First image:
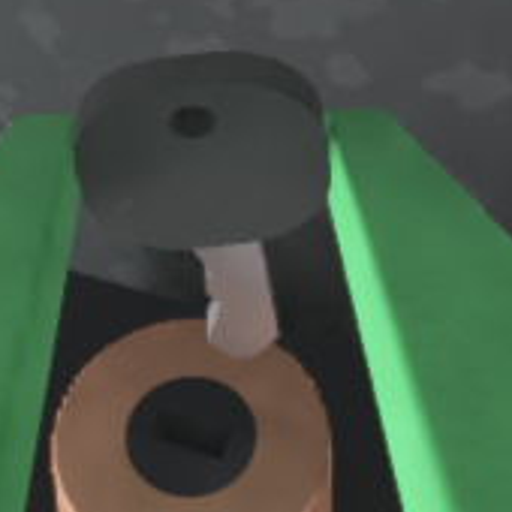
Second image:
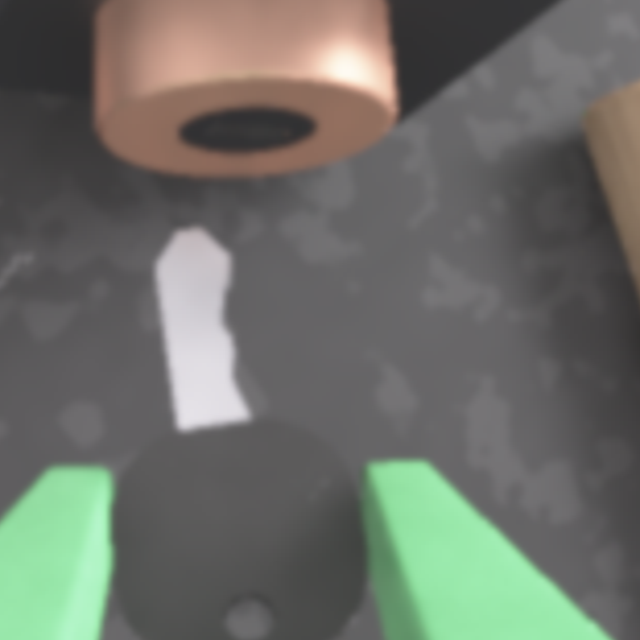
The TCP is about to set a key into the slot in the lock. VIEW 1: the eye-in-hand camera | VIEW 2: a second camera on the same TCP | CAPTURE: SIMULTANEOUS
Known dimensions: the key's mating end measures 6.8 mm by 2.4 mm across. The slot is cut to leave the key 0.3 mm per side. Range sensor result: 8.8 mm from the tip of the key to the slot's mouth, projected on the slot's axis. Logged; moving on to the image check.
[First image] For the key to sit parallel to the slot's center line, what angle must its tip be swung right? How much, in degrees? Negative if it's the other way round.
-6.0

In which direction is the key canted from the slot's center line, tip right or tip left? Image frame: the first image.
right

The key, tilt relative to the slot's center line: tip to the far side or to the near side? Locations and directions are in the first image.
far side

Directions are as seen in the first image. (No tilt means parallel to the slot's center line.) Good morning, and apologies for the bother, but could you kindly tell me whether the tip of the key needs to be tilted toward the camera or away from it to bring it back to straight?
Toward

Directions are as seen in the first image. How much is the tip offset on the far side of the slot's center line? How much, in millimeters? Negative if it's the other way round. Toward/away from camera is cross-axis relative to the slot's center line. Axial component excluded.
2.8

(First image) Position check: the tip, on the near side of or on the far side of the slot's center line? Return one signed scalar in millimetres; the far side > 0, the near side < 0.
2.8

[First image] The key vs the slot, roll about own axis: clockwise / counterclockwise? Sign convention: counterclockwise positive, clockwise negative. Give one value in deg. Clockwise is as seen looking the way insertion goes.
21.3

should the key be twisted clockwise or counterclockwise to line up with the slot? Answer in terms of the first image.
clockwise

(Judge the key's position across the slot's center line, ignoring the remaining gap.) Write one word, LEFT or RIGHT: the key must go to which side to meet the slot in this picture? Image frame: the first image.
LEFT

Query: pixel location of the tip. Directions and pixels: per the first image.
[245, 344]

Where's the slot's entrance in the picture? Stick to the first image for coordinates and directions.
[190, 434]

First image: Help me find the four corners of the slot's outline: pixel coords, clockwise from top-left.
[160, 410], [232, 432], [221, 460], [149, 436]

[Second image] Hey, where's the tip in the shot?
[189, 235]

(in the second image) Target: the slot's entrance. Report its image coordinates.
[247, 130]

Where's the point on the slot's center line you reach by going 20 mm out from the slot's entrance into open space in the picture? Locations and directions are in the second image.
[259, 347]

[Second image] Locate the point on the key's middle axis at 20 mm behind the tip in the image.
[222, 447]

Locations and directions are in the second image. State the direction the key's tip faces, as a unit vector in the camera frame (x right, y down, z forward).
[-0.15, -0.84, 0.52]

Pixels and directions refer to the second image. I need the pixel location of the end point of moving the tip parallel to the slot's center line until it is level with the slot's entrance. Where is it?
[185, 144]

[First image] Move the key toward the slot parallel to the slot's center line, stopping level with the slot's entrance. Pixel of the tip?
[247, 405]

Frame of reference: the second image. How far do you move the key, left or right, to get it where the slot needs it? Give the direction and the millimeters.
5.6 mm right

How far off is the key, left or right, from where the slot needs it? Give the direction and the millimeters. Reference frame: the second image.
5.6 mm left
